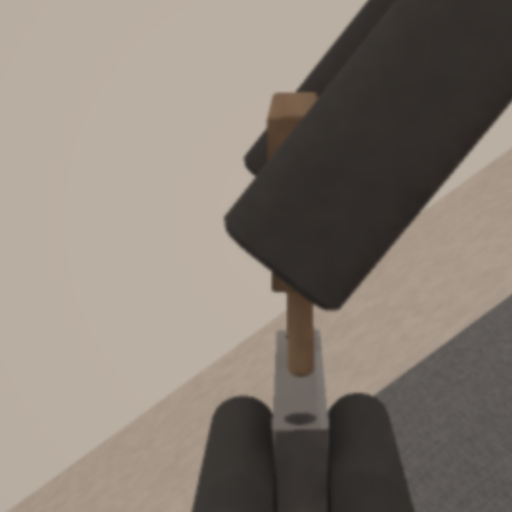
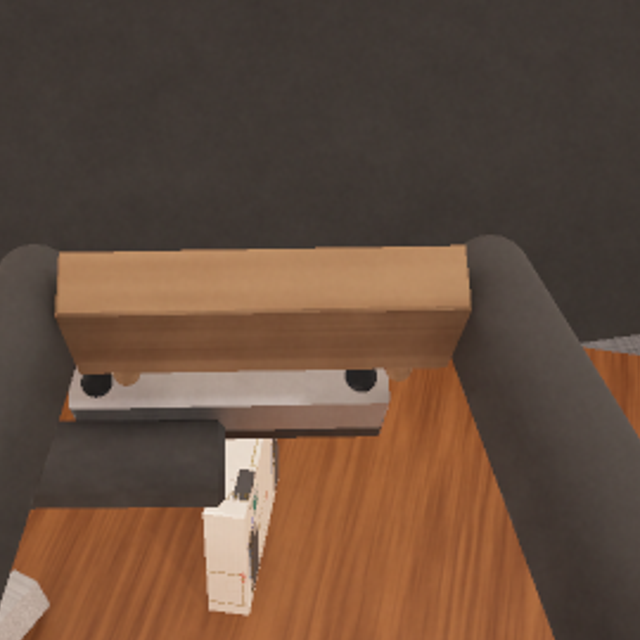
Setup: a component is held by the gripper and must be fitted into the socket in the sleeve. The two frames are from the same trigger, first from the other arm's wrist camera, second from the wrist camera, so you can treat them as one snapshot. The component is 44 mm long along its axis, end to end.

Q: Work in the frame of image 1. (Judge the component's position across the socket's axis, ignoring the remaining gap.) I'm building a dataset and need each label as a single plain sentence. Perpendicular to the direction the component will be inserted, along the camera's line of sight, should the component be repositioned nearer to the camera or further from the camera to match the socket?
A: It should be repositioned nearer to the camera.
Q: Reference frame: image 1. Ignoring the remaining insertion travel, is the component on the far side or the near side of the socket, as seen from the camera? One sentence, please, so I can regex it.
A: It is on the far side.
